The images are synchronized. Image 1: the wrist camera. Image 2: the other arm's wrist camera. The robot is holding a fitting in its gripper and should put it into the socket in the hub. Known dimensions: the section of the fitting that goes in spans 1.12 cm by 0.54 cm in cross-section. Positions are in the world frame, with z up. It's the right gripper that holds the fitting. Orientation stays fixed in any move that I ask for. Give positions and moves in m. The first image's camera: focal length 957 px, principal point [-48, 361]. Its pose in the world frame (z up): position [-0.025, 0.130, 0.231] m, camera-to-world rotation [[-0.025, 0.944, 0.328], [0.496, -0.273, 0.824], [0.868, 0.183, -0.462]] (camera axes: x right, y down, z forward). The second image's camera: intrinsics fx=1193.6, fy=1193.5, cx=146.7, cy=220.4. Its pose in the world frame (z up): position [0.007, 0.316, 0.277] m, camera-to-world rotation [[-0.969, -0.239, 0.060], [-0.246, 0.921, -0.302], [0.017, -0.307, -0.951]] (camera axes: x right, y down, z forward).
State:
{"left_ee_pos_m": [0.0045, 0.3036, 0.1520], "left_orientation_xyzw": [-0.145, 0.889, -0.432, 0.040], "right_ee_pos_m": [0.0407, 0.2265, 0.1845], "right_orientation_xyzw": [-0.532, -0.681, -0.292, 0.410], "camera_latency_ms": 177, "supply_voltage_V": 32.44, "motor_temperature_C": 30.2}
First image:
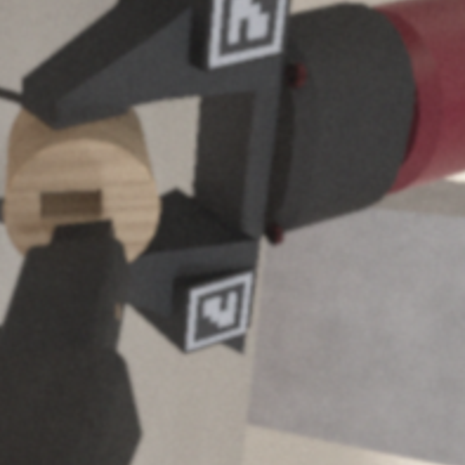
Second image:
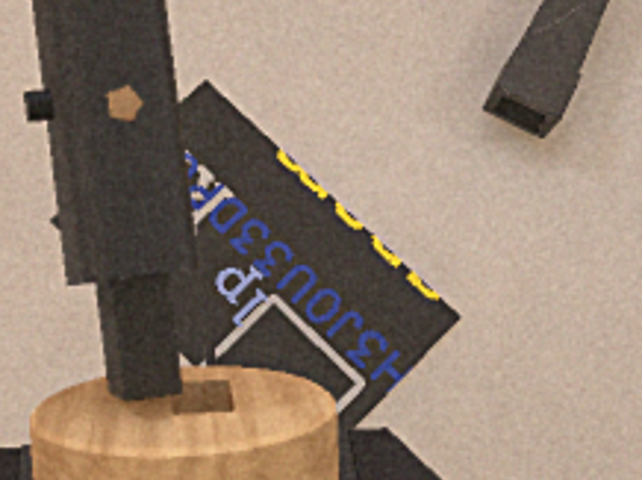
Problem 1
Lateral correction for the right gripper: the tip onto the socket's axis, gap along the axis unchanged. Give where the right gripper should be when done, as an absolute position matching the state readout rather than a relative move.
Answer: [0.0357, 0.2238, 0.1823]
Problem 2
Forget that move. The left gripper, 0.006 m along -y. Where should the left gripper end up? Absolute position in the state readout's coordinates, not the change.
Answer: [0.0045, 0.2976, 0.1520]
